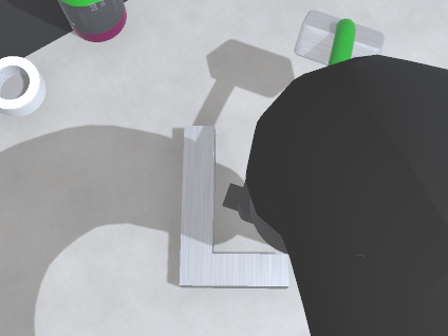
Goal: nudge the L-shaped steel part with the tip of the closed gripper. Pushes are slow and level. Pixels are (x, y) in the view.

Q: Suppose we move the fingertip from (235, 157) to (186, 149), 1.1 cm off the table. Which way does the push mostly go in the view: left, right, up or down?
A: left

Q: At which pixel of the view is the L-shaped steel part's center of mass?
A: (214, 226)

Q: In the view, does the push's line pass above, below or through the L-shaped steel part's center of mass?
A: Above it

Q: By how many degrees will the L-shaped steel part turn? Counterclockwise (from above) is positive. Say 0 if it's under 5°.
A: 18
